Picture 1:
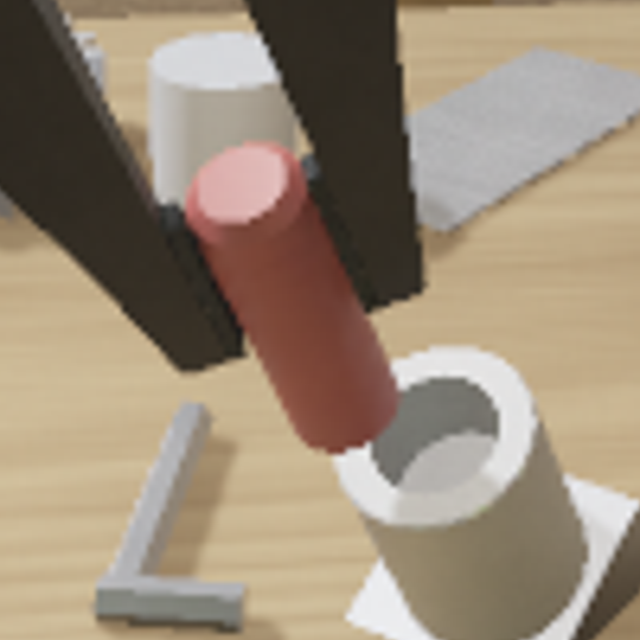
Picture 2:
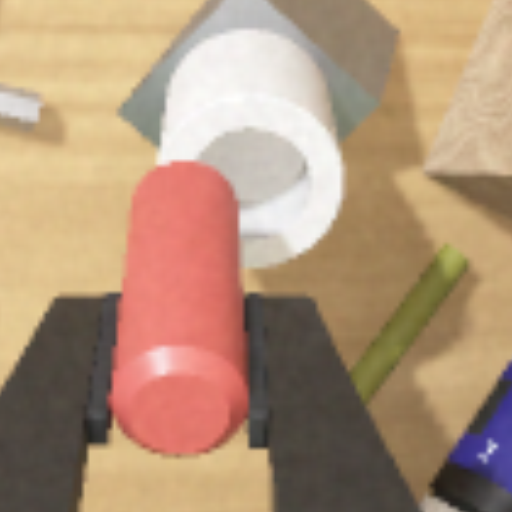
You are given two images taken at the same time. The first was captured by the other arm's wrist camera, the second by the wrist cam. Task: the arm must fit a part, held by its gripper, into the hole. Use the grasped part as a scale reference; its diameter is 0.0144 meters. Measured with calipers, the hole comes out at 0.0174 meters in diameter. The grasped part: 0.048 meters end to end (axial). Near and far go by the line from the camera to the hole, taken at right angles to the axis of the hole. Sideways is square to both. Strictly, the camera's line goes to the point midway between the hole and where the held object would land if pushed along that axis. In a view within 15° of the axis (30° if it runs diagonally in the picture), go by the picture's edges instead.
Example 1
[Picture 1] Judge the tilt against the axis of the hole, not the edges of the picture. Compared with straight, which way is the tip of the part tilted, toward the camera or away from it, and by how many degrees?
Away from the camera, 3°
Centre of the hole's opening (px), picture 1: (434, 433)
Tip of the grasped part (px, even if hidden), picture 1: (348, 410)
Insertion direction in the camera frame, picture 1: [0.24, 0.73, 0.64]
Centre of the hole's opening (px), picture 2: (250, 185)
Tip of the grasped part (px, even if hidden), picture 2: (184, 202)
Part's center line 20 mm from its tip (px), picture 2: (182, 277)
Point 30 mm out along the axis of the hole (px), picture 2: (253, 284)
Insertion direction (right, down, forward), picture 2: [0.01, -0.35, 0.94]
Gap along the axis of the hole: 9 mm
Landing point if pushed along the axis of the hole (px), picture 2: (186, 176)
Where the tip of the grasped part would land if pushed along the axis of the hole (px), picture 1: (367, 449)

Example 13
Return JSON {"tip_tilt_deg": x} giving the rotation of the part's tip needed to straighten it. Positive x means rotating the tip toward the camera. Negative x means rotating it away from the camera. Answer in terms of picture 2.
{"tip_tilt_deg": -3}

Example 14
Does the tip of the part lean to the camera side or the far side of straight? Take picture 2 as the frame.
It leans to the camera side, by 3°.
